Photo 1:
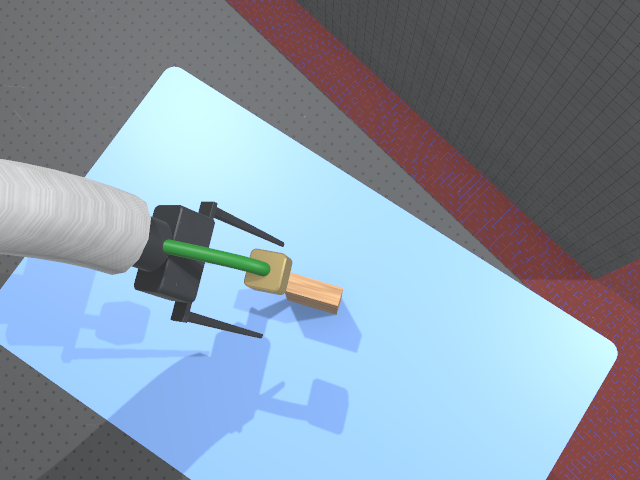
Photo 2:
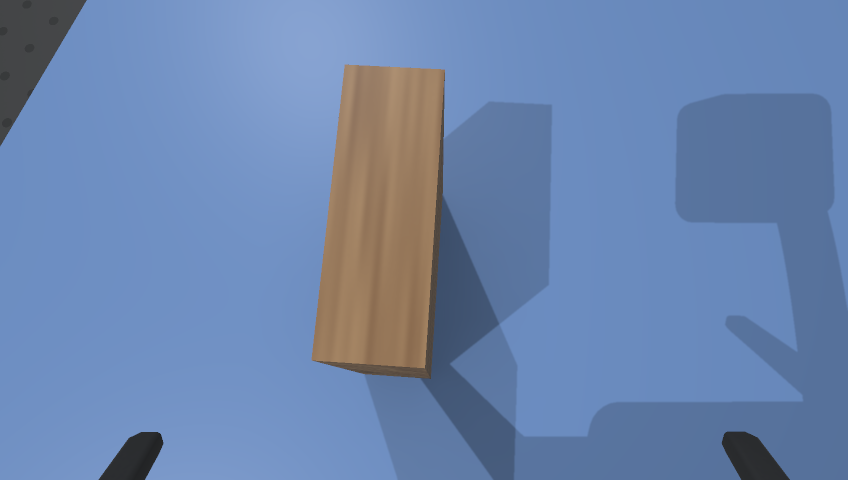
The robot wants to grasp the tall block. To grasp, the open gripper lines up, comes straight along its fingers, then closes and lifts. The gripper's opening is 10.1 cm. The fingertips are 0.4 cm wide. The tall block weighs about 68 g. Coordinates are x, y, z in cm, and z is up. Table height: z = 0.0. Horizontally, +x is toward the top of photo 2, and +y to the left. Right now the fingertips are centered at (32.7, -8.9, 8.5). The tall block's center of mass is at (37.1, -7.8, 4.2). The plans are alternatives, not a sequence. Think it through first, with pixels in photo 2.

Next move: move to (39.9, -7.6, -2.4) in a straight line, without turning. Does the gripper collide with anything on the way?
Path of the gripper's tip: (439, 438) to (403, 221)
Height above the table: 8.5 cm to -2.4 cm
After 10.2 cm, a finger hits the table at (258, 252).
Answer: Yes.

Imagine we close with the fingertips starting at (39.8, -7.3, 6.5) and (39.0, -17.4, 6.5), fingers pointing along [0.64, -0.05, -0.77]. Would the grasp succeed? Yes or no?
Open fingertips: (370, 125) and (794, 151)
Their height above the table: 6.5 cm
Way in: a finger hits the tall block at (348, 164).
Answer: No
